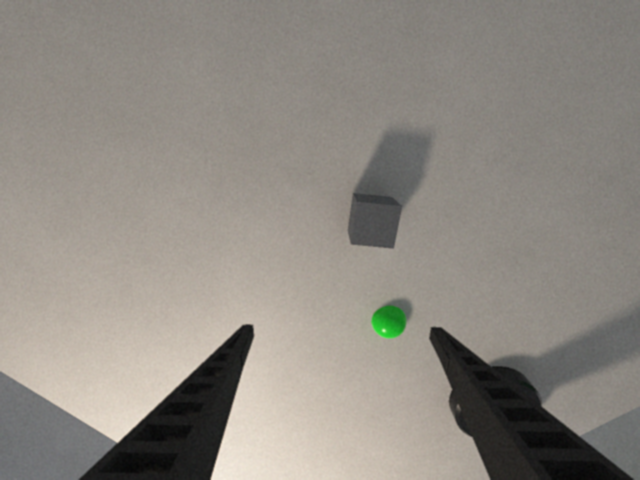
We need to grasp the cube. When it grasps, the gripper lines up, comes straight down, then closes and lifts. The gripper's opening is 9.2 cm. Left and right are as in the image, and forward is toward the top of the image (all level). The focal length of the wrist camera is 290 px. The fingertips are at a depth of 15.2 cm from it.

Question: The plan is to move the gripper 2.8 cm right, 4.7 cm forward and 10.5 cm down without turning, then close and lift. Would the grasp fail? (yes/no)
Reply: no

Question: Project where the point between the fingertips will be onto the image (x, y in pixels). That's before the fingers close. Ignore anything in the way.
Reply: (370, 199)

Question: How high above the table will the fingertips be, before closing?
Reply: 1.5 cm
